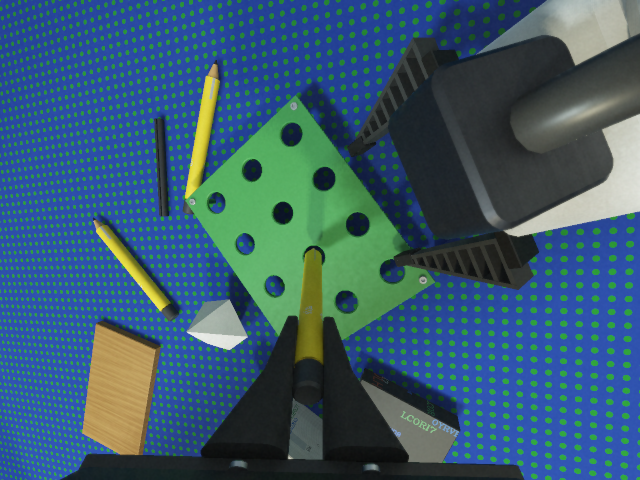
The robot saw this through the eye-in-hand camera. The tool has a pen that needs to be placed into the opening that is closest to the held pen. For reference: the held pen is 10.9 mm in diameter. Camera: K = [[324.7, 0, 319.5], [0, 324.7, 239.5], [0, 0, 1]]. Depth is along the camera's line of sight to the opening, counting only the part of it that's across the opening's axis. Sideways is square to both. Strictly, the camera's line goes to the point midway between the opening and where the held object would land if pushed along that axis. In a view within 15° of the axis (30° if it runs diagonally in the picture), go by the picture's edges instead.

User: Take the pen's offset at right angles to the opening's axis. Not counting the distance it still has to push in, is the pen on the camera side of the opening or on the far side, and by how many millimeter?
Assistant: On the camera side, 3.6 mm.
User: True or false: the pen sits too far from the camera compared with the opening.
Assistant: False
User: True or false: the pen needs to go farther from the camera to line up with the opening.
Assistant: True
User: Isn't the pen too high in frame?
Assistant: Yes
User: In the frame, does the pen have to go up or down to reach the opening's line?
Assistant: It has to go down in the frame.
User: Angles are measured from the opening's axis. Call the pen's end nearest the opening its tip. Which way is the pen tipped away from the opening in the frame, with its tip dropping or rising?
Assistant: rising
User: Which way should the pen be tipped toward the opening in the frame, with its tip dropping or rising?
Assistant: dropping
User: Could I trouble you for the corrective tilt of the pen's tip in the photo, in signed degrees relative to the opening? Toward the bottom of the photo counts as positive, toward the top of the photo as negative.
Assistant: +21°
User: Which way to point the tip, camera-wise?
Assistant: Toward the camera.
